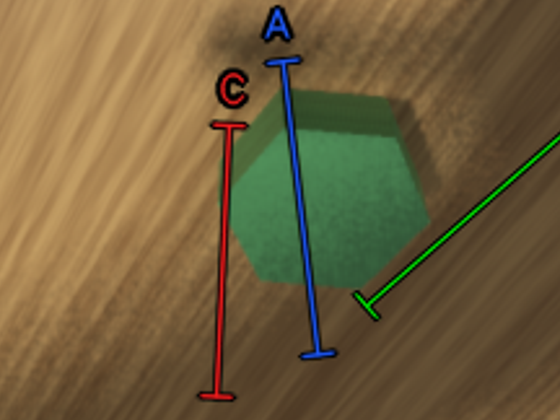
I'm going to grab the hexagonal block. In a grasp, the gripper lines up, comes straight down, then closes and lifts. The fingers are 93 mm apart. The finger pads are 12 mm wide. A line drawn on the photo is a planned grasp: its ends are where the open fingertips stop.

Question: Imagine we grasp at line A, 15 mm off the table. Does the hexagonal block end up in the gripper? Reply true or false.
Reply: true
